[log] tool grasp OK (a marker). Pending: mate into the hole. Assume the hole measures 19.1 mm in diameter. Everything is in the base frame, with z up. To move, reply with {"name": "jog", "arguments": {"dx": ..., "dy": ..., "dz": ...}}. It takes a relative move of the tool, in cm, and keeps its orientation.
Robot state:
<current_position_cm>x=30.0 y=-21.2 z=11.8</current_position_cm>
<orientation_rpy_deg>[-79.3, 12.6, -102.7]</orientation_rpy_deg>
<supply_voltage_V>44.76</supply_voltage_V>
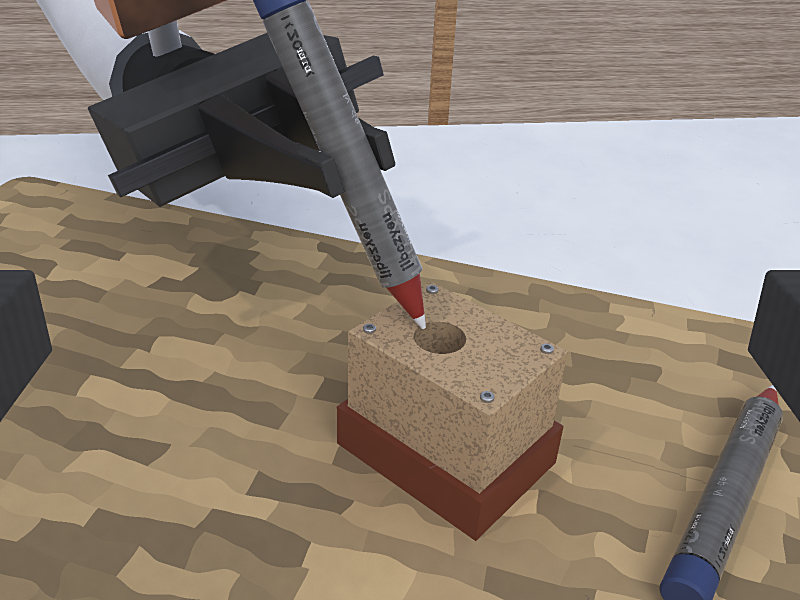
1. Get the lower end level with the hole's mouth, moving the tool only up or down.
{"name": "jog", "arguments": {"dx": 0.0, "dy": 0.0, "dz": -0.2}}

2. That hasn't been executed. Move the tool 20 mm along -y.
{"name": "jog", "arguments": {"dx": 0.0, "dy": -2.0, "dz": 0.0}}
